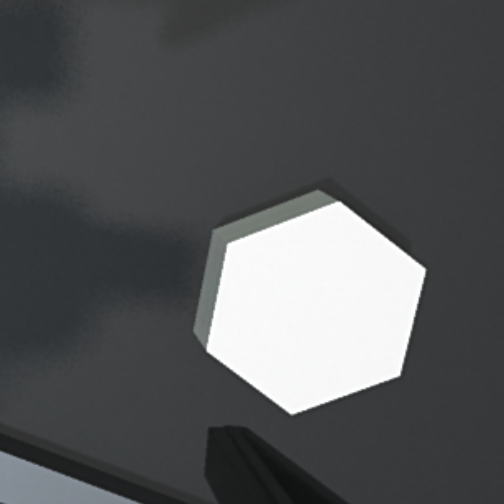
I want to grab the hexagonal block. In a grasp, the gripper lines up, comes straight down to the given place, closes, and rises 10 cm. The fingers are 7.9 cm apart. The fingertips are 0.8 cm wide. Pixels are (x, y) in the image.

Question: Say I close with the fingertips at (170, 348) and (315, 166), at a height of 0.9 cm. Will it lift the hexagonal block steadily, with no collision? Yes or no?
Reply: No
